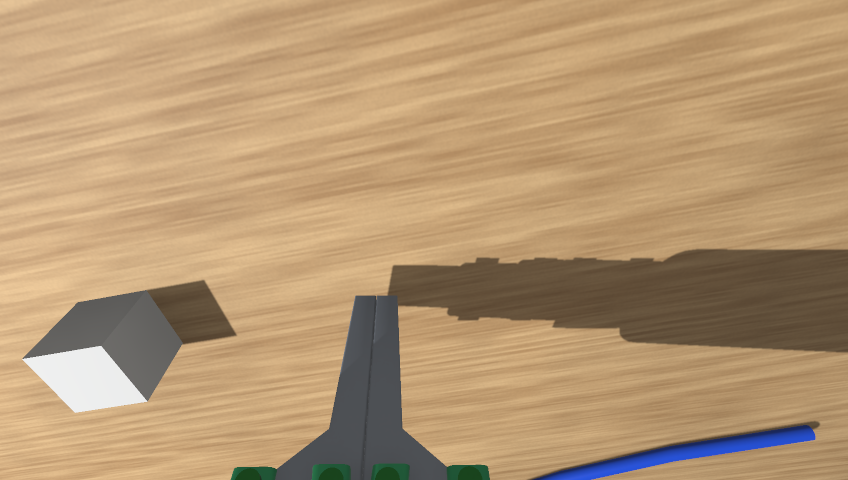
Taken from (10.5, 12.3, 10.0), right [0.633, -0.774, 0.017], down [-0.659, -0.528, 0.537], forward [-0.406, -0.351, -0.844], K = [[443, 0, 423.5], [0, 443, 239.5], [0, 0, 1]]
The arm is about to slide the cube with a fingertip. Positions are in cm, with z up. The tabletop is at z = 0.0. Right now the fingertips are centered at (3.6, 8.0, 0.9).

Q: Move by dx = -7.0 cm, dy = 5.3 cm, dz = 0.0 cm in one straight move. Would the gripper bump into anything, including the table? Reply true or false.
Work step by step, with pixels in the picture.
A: Path of the gripper's tip: (377, 312) to (89, 368)
Height above the table: 0.9 cm to 0.9 cm
After 5.8 cm, a finger hits the cube at (146, 401).
Answer: true
